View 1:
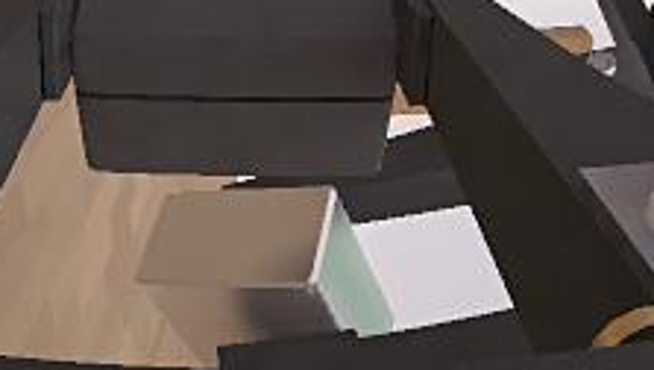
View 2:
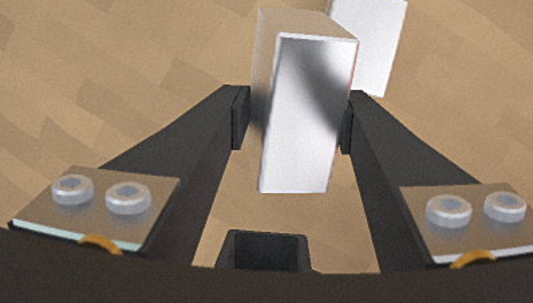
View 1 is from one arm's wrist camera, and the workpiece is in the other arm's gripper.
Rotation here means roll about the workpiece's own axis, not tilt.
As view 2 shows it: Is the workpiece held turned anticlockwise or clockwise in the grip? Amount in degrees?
Anticlockwise, 13°
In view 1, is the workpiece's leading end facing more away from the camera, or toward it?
Toward
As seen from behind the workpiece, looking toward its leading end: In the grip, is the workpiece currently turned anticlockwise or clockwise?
Anticlockwise
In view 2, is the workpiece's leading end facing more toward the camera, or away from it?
Away
